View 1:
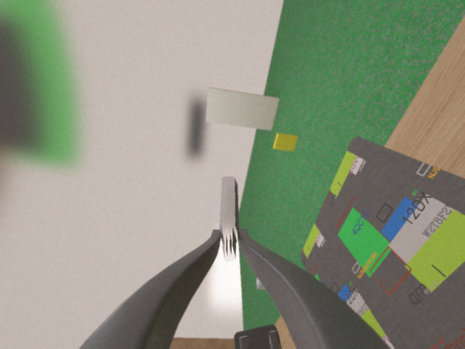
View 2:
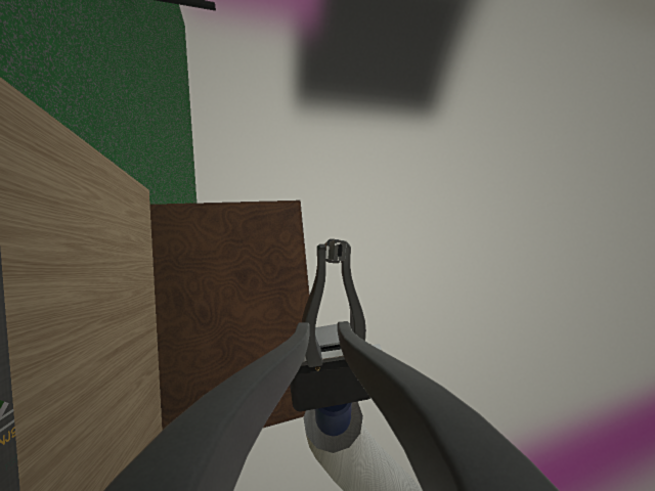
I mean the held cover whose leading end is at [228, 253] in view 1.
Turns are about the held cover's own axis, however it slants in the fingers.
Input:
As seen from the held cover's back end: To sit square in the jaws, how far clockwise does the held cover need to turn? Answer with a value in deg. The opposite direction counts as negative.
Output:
11
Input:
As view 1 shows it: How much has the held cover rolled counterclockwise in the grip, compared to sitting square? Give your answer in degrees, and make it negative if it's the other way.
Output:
11
